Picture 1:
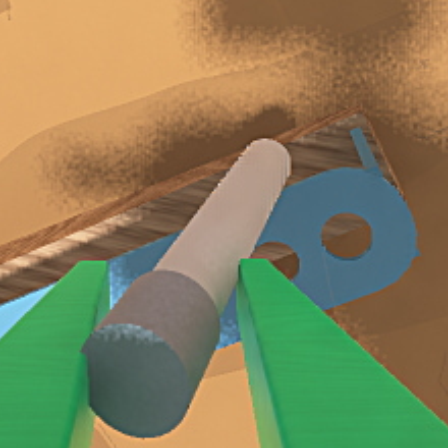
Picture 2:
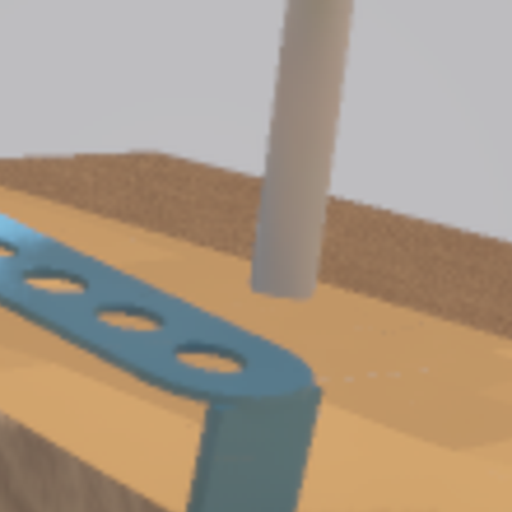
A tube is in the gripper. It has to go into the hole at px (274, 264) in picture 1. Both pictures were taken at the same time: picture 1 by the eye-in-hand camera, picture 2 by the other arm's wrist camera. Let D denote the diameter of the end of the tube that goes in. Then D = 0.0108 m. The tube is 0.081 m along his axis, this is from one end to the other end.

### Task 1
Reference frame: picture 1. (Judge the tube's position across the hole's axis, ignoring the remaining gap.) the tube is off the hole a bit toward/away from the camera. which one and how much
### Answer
toward, 26.0 mm

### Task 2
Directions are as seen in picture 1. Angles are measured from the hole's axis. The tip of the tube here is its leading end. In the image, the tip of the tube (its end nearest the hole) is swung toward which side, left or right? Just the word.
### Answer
right

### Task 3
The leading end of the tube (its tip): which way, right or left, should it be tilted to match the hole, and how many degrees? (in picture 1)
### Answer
Left, 9°

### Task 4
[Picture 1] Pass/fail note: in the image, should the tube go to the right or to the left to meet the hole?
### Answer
To the right

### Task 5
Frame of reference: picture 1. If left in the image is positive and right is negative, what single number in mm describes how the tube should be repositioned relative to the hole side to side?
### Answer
-2.1 mm
